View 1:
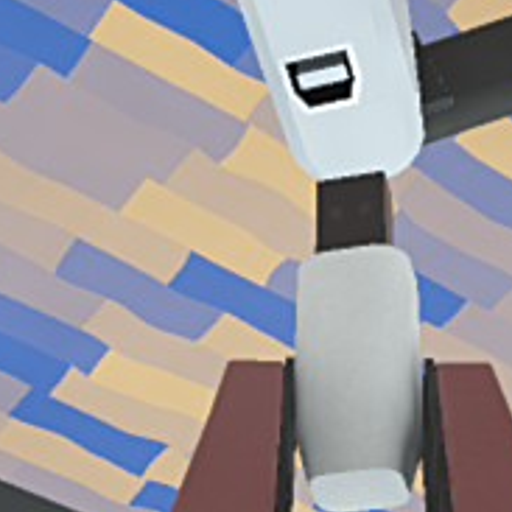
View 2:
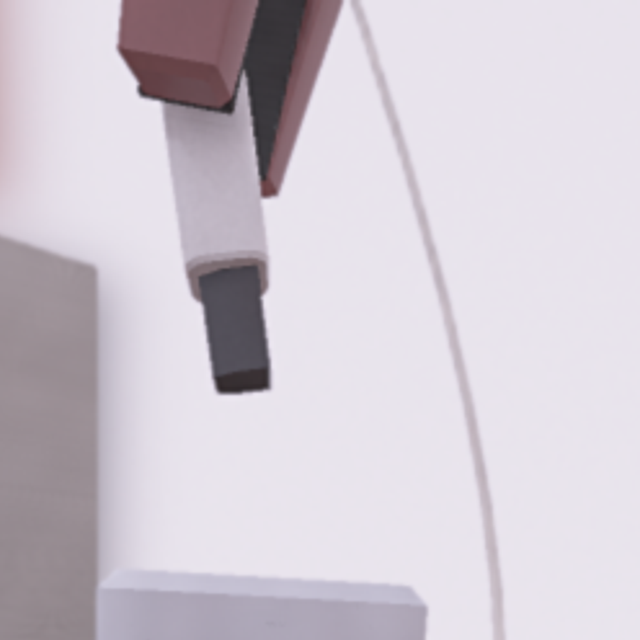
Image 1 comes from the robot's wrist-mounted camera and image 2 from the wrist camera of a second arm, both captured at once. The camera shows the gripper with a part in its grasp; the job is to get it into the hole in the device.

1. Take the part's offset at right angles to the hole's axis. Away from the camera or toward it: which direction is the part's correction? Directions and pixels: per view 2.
Away from the camera.

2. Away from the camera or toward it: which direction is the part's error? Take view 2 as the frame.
Toward the camera.

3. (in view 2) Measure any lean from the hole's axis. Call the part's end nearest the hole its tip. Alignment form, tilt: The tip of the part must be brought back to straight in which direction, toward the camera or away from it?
The tip must be brought back 4° away from the camera.

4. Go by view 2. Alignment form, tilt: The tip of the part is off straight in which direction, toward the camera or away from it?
The tip is off straight by 4° toward the camera.
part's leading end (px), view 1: (357, 194)
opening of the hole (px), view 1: (322, 80)
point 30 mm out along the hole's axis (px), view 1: (325, 222)
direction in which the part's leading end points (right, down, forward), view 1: [0.00, -0.71, 0.70]
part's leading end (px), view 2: (243, 384)
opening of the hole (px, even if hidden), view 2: (251, 578)
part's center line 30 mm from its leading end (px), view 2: (207, 124)
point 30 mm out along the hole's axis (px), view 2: (260, 337)
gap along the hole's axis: 23.5 mm
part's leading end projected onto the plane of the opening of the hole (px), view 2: (236, 576)
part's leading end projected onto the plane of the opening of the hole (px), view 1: (352, 86)

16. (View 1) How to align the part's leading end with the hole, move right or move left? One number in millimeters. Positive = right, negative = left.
-3.9

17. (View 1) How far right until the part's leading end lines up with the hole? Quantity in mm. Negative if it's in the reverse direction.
-3.9
